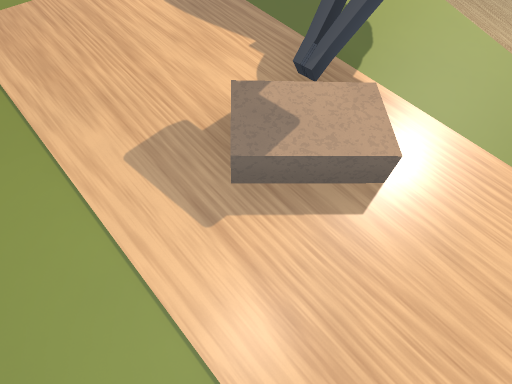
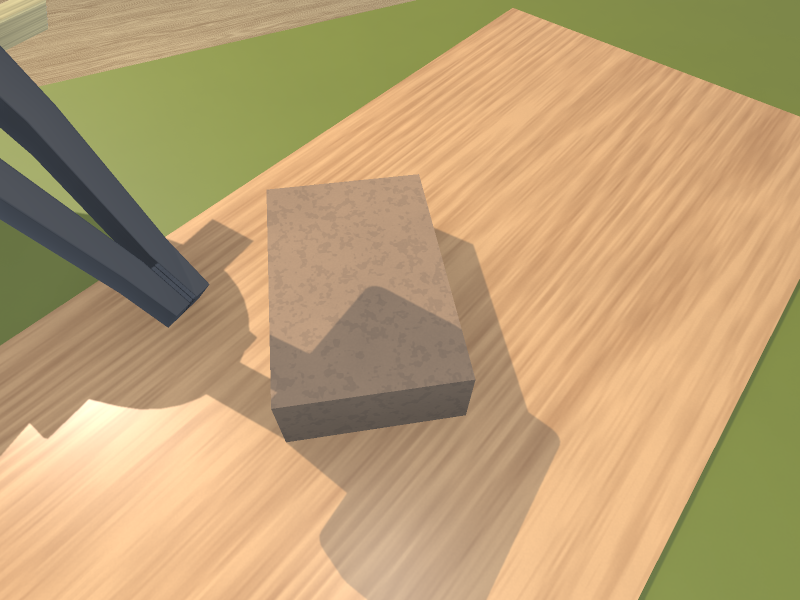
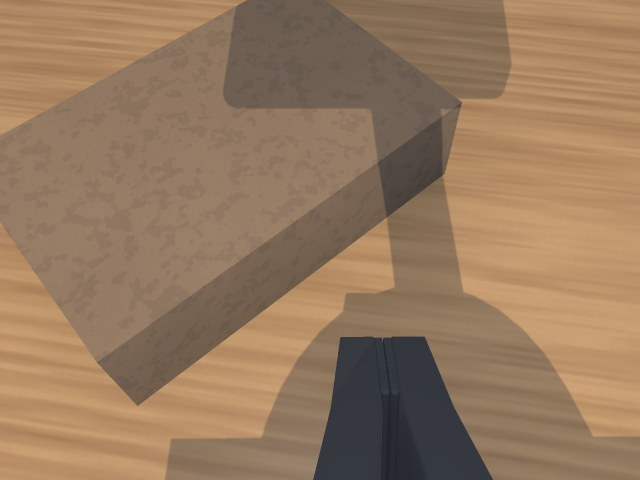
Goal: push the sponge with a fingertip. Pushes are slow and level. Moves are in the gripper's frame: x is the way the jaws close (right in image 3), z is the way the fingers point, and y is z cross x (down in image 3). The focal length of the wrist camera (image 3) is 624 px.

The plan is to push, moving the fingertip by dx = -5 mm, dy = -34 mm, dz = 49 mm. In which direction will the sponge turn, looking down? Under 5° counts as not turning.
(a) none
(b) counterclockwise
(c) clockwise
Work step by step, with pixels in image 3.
The push goes from [381, 382] to [350, 165].
In image 3, it goes mostly up.
The center of mass is at [223, 167]. Projected to the push's height, it's at [225, 175].
The push's line passes right of the center of mass.
Pushing up, right of the center of mass, turns it counterclockwise.
Answer: b
